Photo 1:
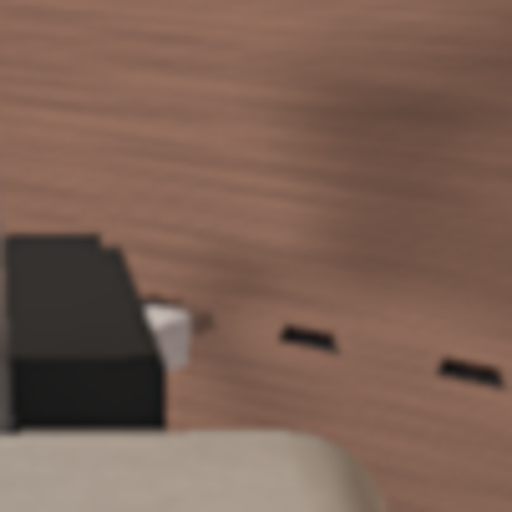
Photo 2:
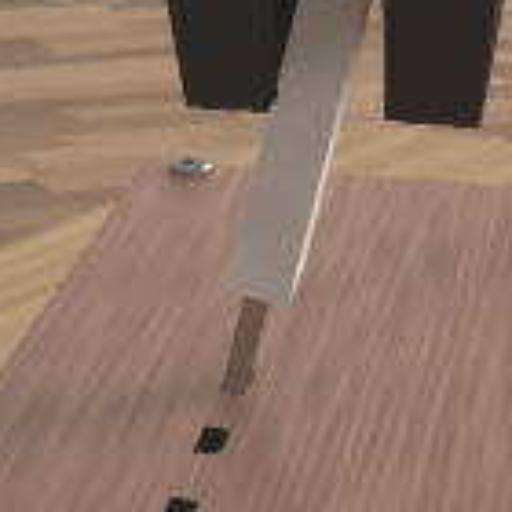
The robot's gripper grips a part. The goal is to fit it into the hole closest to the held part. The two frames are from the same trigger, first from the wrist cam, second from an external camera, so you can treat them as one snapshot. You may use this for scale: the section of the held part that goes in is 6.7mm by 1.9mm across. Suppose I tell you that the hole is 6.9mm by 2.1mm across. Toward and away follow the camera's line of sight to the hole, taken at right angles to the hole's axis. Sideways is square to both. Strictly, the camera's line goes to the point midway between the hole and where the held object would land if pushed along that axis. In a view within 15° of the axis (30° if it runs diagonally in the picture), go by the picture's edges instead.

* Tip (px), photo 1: [188, 314]
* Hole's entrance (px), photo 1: [165, 308]
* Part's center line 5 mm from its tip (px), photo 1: [165, 323]
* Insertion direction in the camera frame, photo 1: [0.56, -0.37, 0.74]
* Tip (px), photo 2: [237, 381]
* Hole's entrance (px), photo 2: [241, 375]
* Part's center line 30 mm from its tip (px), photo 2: [328, 28]
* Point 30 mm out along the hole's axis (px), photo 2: [265, 11]
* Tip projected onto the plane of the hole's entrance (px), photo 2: [237, 387]
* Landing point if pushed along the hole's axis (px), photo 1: [190, 312]

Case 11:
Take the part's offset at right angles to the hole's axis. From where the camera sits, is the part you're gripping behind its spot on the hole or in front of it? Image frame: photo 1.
In front

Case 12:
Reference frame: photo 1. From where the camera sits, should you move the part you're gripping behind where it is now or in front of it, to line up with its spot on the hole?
Behind

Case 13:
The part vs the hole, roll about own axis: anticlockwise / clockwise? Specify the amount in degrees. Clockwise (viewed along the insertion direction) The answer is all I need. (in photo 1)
0 degrees

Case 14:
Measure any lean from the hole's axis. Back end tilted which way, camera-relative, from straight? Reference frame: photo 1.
Toward the camera.

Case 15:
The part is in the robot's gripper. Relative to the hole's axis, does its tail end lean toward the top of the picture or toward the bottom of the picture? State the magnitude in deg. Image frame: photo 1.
Up, 6 degrees
